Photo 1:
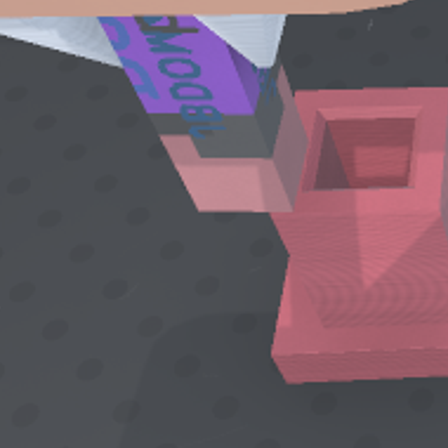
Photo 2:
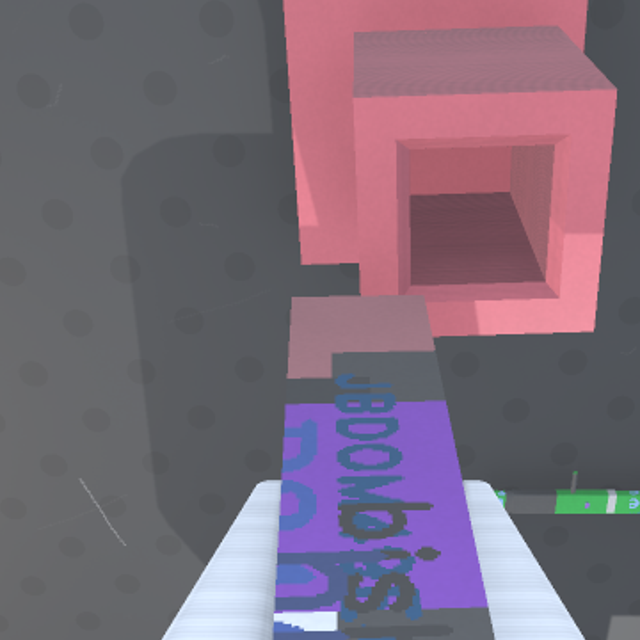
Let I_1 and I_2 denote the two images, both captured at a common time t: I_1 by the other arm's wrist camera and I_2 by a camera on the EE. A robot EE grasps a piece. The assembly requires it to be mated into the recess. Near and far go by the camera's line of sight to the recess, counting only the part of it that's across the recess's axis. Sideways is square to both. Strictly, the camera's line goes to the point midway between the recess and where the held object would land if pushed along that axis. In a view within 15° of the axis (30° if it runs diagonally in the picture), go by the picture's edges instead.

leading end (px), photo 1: (255, 176)
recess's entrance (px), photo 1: (364, 147)
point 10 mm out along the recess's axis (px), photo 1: (355, 118)
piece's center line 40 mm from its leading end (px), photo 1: (198, 43)
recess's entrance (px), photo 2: (481, 222)
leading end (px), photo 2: (358, 354)
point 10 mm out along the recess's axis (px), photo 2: (488, 246)
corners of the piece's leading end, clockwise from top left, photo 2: (291, 296), (423, 293), (420, 408), (297, 411)
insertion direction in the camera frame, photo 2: [-0.01, -0.55, 0.84]
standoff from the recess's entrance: 10 mm
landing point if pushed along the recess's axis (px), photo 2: (358, 324)
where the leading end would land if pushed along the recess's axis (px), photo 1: (269, 205)
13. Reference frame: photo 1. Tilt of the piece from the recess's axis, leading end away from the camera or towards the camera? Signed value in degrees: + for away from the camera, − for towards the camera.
1
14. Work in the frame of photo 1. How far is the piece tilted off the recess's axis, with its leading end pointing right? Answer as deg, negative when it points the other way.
-1
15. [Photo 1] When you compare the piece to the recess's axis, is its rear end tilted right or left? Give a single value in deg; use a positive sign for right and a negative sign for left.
1
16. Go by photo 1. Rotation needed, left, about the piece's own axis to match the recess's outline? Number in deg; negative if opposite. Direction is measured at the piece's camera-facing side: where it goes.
-2
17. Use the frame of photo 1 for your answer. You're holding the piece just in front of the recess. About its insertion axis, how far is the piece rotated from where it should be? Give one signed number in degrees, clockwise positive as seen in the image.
+2°
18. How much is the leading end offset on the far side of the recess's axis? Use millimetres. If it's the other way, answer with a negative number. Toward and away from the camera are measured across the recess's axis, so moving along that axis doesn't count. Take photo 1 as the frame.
-7
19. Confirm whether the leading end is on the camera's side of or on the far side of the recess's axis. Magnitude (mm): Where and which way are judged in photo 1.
camera's side, 7 mm
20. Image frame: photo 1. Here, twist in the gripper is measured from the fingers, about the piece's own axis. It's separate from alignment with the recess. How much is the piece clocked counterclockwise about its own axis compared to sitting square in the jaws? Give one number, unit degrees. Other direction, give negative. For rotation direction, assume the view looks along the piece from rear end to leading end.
0
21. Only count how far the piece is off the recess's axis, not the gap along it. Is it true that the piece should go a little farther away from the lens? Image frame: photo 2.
No
